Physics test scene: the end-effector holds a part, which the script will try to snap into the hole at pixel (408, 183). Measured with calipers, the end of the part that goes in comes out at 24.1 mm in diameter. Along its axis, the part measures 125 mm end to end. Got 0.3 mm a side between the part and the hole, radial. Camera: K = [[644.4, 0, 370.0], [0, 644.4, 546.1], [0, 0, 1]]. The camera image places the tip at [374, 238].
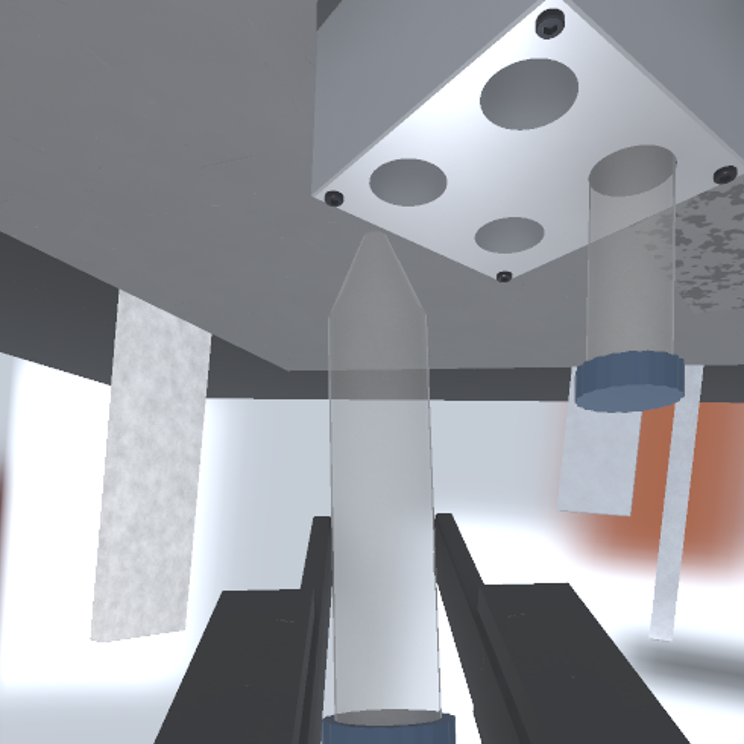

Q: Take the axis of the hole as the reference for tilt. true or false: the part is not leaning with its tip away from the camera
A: false
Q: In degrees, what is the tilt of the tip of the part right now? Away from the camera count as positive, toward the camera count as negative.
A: +4°
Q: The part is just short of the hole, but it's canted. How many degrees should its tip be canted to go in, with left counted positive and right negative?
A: -4°
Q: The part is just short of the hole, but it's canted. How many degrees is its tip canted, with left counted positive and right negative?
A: +4°
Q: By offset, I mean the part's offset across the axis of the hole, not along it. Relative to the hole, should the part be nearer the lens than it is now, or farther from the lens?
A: Farther
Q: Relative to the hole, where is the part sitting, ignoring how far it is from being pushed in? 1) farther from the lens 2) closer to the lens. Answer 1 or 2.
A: 2
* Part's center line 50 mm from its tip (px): [380, 434]
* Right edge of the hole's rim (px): [447, 184]
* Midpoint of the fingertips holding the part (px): [382, 543]
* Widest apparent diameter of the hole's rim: 78 px
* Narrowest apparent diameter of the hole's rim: 48 px
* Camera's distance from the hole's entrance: 23.3 cm
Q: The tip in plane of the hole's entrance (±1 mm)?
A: No
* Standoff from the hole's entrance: 40.7 mm
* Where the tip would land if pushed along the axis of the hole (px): [380, 80]
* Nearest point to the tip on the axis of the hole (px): [403, 310]
